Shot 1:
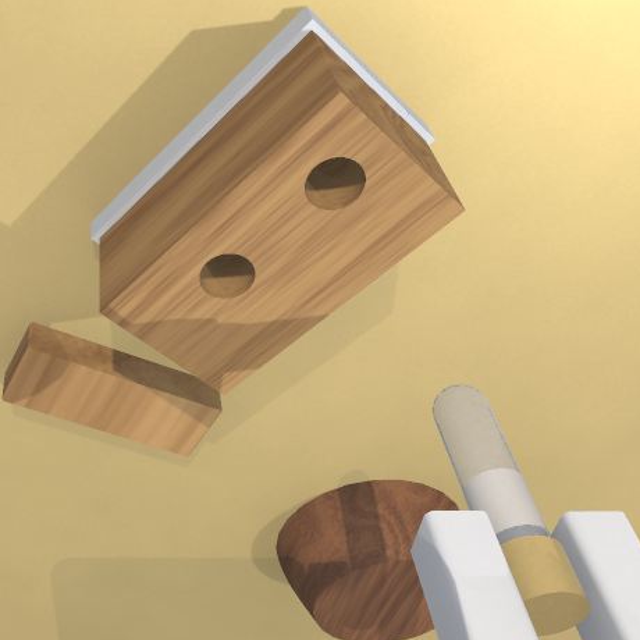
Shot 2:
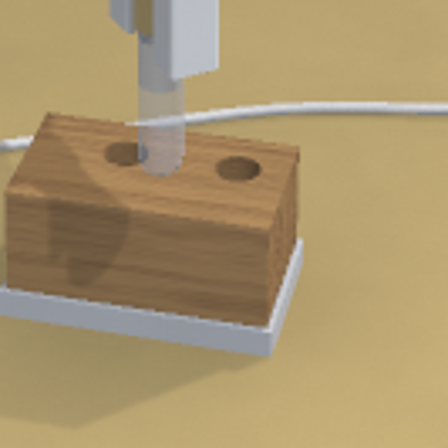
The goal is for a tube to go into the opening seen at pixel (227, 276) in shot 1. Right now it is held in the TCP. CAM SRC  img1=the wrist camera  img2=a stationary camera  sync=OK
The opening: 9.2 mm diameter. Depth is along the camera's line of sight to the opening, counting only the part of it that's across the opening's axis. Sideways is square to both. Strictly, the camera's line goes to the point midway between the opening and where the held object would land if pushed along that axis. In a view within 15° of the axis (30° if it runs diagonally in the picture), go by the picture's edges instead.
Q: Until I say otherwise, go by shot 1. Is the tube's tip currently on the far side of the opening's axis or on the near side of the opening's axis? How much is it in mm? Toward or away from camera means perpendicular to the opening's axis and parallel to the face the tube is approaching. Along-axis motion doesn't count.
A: far side, 21.9 mm

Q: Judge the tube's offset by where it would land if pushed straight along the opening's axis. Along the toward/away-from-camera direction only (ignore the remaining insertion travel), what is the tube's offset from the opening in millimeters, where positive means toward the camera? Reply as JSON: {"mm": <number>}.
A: {"mm": -21.9}
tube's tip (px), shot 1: (452, 392)
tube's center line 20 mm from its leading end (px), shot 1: (495, 492)
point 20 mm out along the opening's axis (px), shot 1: (241, 357)
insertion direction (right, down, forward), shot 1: [-0.01, -0.66, 0.75]
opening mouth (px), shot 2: (125, 153)
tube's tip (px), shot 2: (160, 173)
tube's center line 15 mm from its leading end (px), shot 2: (160, 102)
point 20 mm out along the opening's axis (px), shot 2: (124, 65)
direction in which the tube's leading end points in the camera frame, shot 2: [0.01, 0.91, 0.42]
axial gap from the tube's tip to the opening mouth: 17.8 mm
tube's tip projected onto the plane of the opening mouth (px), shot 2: (160, 254)
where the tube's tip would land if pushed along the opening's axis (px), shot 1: (422, 321)

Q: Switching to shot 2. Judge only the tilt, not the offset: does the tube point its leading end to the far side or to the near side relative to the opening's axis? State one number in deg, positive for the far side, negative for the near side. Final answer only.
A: 0.0
